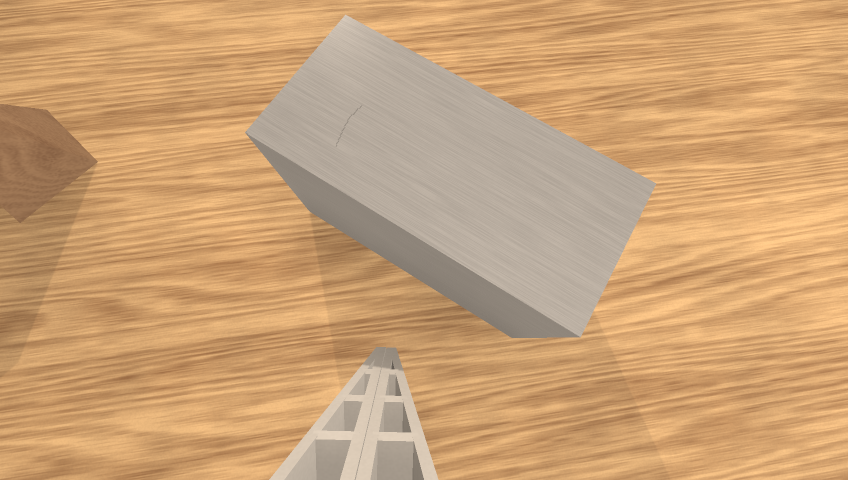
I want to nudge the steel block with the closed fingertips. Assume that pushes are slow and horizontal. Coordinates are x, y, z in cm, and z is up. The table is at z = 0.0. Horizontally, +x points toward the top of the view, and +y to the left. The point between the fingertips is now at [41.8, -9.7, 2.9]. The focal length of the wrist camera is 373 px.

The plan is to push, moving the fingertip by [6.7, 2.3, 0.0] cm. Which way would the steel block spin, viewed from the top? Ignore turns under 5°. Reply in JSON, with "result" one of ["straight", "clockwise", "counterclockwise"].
{"result": "clockwise"}
